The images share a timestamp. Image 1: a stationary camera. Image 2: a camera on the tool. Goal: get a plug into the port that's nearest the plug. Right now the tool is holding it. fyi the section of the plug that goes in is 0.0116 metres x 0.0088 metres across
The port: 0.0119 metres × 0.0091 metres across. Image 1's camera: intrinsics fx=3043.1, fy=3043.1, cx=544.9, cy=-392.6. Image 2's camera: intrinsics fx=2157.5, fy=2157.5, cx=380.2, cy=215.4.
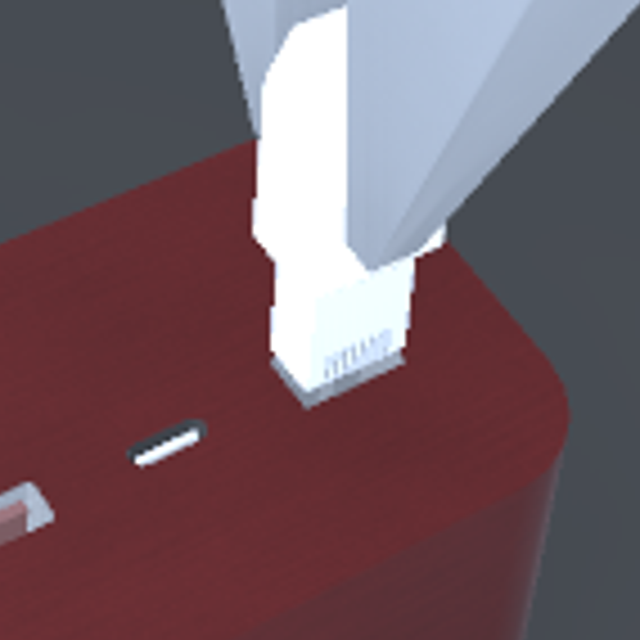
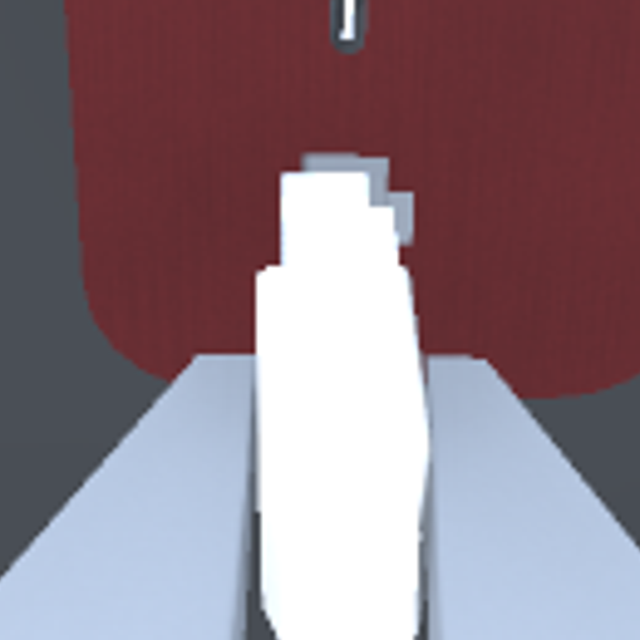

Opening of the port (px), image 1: (337, 361)
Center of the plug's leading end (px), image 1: (337, 349)
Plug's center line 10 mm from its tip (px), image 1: (344, 276)
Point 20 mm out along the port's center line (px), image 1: (356, 226)
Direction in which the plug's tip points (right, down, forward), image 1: [-0.11, 0.84, 0.53]
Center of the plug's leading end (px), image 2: (322, 231)
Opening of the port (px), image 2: (344, 216)
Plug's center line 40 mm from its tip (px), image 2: (349, 583)
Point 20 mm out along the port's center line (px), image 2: (341, 364)
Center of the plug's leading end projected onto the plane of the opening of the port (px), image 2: (323, 199)
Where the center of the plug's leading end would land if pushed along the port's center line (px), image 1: (333, 380)
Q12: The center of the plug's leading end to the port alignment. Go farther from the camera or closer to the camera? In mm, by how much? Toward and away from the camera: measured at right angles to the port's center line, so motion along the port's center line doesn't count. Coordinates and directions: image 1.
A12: Farther, 2.4 mm
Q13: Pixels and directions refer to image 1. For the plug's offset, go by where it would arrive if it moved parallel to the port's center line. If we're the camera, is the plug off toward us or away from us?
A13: toward us
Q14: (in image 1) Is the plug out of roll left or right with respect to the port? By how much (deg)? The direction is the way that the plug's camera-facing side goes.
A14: 0°
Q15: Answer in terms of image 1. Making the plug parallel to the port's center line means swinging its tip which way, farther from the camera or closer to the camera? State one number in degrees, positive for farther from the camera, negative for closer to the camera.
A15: 4
